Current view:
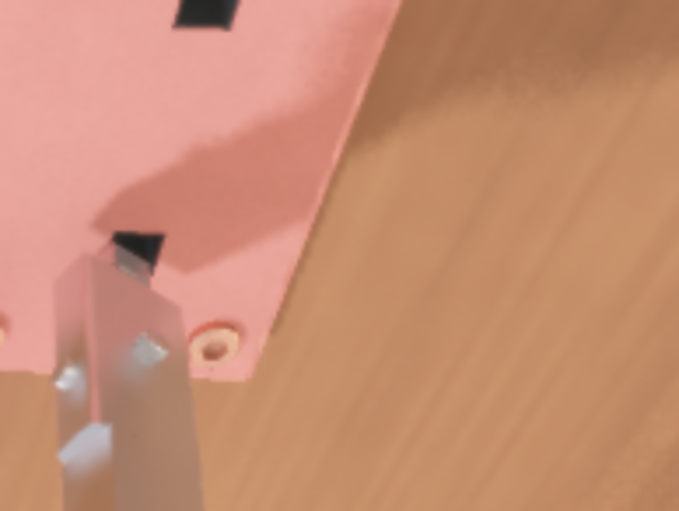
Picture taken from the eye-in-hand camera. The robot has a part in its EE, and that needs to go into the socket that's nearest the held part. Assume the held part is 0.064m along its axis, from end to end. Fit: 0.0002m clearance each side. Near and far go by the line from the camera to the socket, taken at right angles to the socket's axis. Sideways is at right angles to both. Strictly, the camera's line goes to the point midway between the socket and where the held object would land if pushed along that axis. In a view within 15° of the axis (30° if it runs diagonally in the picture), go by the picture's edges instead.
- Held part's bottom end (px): [115, 267]
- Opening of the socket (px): [133, 254]
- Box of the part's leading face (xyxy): [82, 241, 148, 293]
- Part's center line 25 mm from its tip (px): [129, 450]
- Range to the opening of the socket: 16.0 cm
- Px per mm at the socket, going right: 11.6
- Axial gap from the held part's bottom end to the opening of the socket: 2.2 mm
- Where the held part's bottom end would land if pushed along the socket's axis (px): [112, 253]
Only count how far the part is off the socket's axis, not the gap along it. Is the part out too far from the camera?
No
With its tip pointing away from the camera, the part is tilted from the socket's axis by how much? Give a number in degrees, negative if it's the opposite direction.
+2
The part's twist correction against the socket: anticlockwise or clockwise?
The twist correction is anticlockwise.
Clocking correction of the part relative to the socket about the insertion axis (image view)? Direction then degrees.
CCW 28 deg
